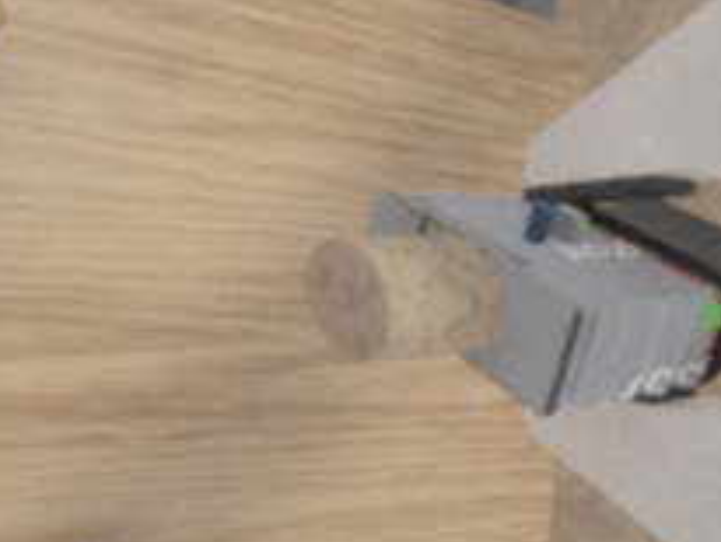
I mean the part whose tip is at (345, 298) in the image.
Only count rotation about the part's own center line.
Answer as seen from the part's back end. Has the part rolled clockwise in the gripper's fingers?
No
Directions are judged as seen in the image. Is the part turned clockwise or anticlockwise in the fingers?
Clockwise
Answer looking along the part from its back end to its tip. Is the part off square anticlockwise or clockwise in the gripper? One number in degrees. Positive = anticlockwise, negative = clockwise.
+24
